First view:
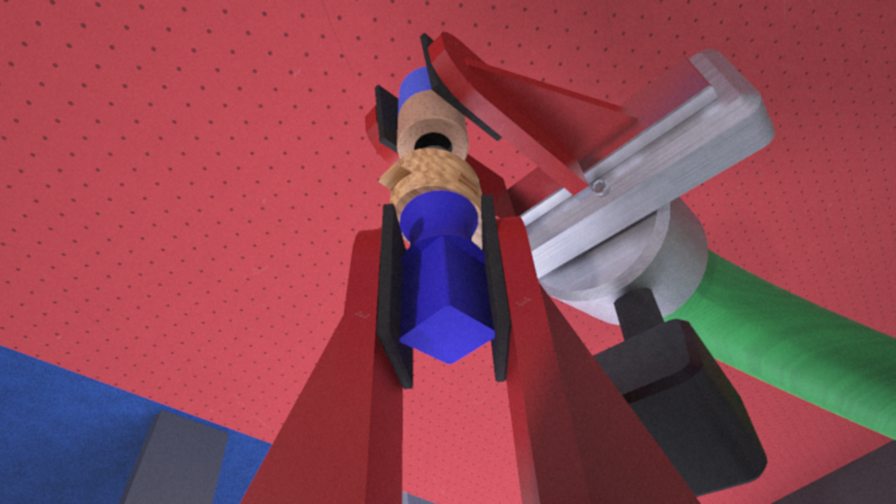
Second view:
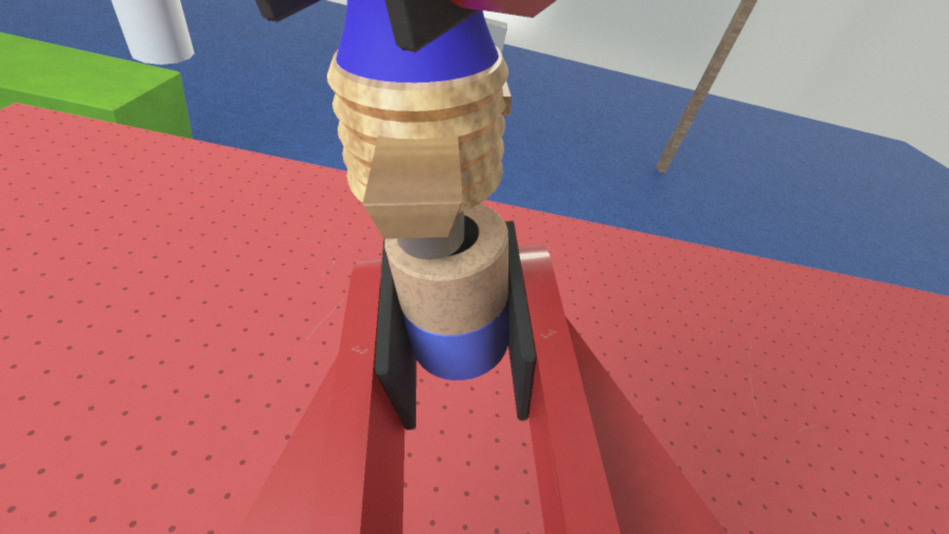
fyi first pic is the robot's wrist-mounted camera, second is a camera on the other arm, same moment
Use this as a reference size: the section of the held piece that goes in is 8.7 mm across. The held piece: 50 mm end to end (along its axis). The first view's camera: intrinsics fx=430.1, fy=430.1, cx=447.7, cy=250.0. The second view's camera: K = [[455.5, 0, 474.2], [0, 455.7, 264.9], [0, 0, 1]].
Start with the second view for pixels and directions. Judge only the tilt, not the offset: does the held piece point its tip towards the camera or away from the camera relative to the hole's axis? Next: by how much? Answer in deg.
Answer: towards, 3°
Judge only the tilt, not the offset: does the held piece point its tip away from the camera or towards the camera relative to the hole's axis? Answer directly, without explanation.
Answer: towards
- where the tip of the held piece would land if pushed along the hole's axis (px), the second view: [431, 244]
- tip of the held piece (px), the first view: [434, 161]
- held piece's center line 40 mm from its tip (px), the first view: [444, 288]
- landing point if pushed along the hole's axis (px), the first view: [434, 158]
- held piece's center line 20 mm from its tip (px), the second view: [420, 82]
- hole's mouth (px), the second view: [446, 233]
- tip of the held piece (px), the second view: [430, 238]
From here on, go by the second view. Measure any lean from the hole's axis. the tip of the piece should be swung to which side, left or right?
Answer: right
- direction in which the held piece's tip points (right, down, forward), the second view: [-0.01, 0.75, 0.66]
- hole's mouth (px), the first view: [433, 148]
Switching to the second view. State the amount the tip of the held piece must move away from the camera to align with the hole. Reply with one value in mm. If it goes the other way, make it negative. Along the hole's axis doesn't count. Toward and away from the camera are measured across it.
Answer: 1.9
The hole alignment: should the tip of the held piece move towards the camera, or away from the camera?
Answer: away
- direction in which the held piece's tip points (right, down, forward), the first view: [-0.07, -0.68, 0.73]
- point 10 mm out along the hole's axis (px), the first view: [435, 176]
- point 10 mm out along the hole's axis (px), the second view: [437, 170]
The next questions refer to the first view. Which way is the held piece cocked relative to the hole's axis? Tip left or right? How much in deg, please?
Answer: left, 1°
